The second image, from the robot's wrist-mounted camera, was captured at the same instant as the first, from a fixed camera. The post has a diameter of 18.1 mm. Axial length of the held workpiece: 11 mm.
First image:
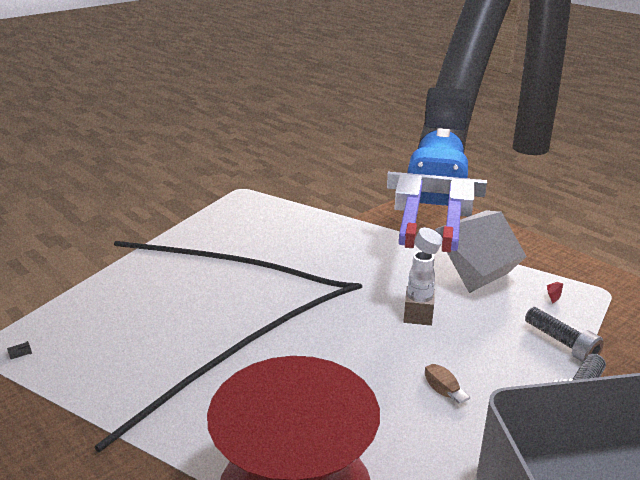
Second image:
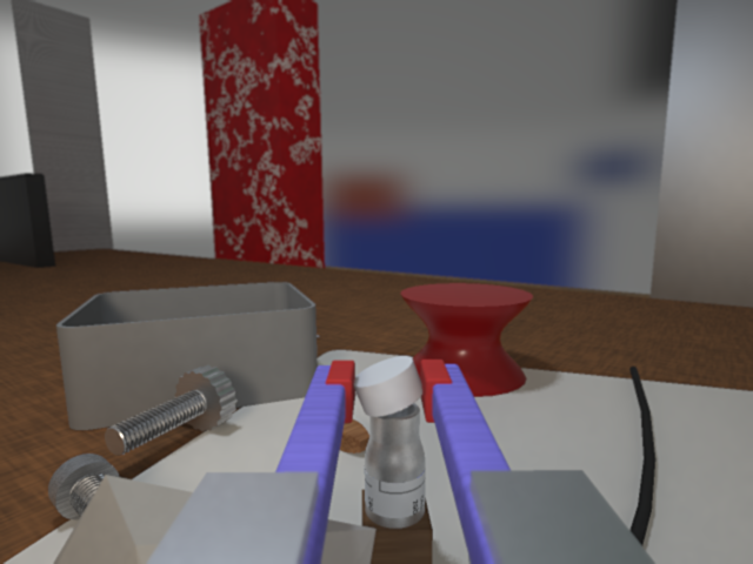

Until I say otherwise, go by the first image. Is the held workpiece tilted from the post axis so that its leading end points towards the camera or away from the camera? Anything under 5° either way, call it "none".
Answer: none

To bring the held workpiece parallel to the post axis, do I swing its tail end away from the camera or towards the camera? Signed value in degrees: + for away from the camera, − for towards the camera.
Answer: 1.4

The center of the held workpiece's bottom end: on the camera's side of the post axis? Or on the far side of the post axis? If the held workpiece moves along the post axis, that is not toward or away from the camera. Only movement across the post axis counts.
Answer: Far side

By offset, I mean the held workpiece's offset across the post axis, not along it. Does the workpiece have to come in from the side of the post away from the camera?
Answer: Yes
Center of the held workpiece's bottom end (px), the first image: [425, 246]
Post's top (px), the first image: [423, 256]
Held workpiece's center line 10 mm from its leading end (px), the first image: [430, 237]
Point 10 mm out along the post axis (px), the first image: [424, 245]
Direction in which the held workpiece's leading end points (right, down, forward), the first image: [-0.35, 0.77, 0.54]
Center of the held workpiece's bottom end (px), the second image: [394, 399]
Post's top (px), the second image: [394, 408]
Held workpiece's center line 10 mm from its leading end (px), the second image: [383, 374]
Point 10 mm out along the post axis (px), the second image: [394, 381]
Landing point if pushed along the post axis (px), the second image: [394, 416]
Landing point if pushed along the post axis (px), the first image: [424, 252]
